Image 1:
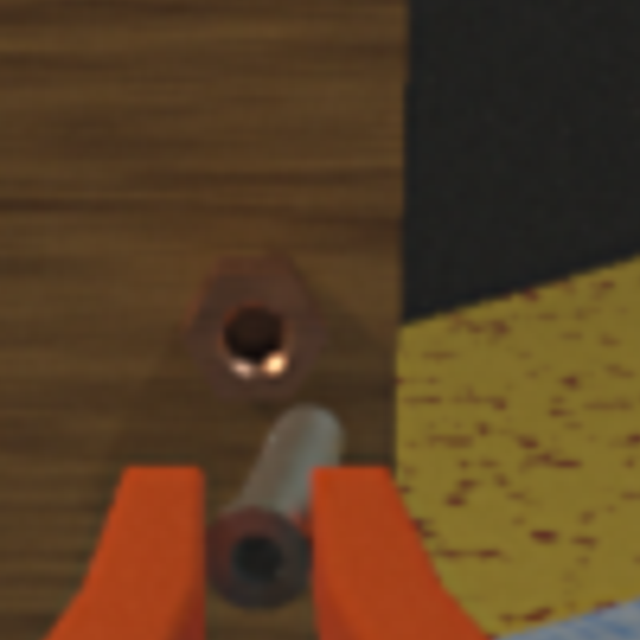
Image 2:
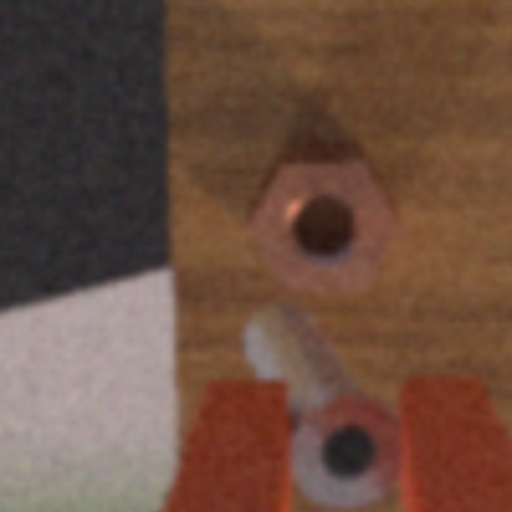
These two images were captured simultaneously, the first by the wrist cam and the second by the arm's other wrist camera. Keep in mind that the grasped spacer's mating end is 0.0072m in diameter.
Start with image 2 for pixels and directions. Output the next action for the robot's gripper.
Swing the grasped spacer's back end 10° left, pivoting on its leading end. Move the grasped spacer 4.5 mm right. Then guide it straight in.
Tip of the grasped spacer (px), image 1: (307, 440)
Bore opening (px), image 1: (254, 338)
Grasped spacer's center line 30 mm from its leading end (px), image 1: (259, 553)
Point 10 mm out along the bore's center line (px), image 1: (256, 361)
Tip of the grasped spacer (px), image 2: (281, 339)
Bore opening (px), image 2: (324, 228)
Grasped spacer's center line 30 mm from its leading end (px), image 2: (345, 446)
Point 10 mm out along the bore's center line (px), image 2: (325, 251)
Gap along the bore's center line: 39.8 mm
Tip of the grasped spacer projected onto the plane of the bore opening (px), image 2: (284, 231)
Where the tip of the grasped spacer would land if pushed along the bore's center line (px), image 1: (292, 335)
